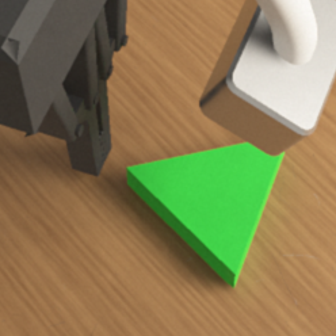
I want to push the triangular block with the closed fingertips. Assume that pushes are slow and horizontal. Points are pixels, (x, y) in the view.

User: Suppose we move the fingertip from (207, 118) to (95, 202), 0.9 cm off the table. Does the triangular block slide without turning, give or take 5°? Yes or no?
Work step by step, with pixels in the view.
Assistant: In the view, it goes mostly left.
The center of mass is at (216, 198).
The push's line passes above the center of mass.
Pushing left, above the center of mass, turns it counterclockwise.
Answer: No
